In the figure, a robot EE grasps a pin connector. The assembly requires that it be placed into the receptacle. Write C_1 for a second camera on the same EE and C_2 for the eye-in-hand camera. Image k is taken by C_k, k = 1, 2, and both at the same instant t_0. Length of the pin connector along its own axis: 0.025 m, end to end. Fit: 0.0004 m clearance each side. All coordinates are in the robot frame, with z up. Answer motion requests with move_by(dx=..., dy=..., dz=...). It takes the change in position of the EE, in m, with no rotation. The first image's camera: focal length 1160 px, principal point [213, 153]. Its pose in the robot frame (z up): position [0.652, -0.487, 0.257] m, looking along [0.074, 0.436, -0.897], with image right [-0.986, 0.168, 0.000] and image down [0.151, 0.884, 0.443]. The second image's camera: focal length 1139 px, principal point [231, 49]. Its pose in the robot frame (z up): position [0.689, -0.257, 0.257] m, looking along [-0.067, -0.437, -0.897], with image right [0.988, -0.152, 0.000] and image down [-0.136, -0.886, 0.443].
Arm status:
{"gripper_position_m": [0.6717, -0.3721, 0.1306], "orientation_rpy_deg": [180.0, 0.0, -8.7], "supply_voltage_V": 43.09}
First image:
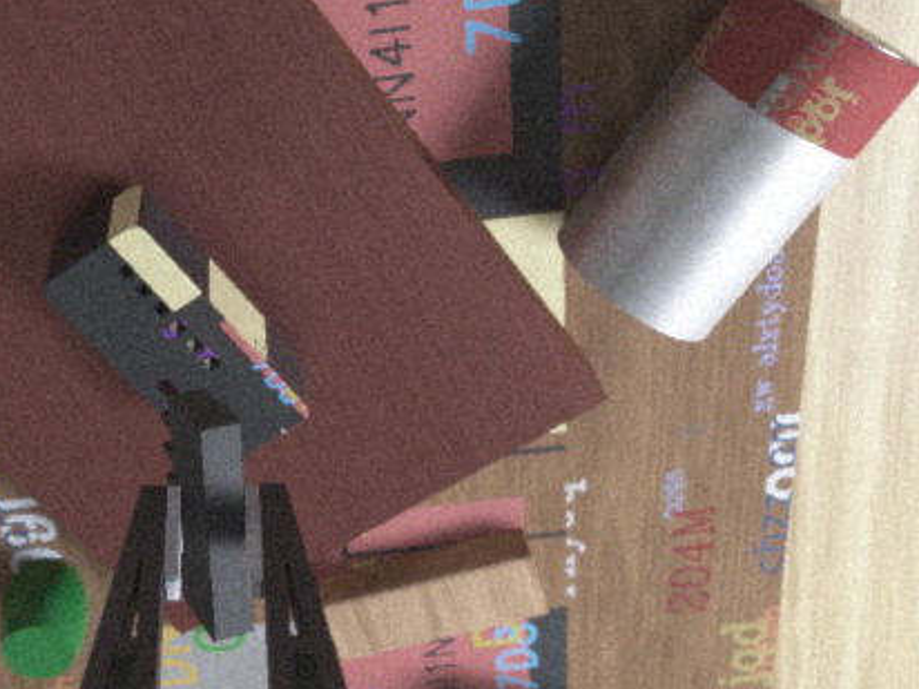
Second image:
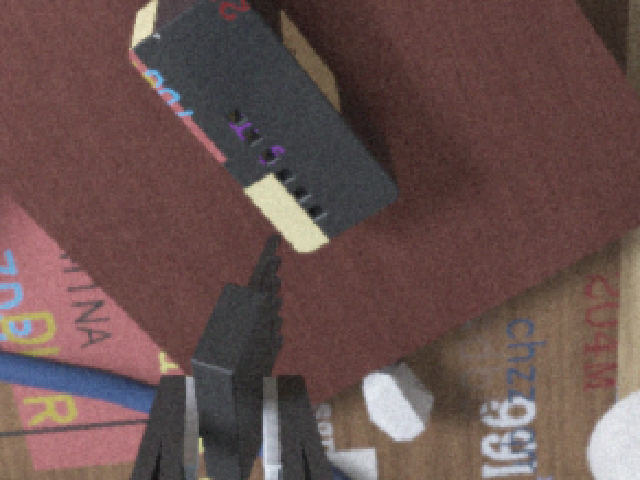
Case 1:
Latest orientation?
[180.0, 0.0, -8.7]
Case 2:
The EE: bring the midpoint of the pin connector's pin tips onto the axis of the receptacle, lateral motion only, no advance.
move_by(dx=0.0011, dy=-0.0013, dz=0.0000)
